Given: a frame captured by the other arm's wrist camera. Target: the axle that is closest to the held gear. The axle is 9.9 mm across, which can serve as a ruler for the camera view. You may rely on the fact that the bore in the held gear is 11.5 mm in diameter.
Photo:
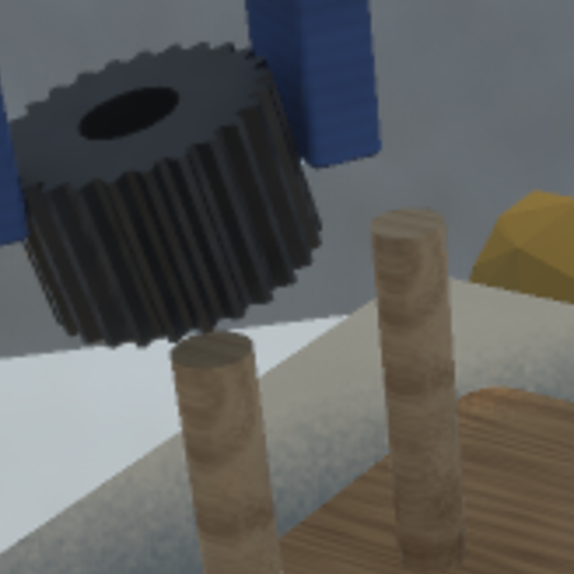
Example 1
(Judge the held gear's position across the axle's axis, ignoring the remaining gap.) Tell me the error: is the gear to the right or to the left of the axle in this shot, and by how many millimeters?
To the left, 1.4 millimeters

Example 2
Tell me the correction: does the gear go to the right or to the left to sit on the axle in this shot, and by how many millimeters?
To the right, 1.4 millimeters

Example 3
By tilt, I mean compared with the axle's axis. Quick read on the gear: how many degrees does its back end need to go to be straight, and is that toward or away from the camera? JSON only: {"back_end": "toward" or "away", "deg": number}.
{"back_end": "away", "deg": 4}

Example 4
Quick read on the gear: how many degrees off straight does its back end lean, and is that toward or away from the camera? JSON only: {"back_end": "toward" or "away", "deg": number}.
{"back_end": "toward", "deg": 4}

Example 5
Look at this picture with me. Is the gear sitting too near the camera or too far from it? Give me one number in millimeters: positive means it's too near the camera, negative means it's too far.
+1.9 mm

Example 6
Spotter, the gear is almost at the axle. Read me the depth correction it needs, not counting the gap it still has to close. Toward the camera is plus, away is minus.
-1.9 mm

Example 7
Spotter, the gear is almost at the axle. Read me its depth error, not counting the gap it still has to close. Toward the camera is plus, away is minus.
+1.9 mm

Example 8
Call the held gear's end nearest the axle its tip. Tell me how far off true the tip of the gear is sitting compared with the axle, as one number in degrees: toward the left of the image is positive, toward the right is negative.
-12°

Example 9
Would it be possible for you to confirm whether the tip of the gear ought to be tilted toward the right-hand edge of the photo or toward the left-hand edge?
It ought to be tilted toward the left-hand edge.

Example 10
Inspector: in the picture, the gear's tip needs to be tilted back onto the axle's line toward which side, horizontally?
Left
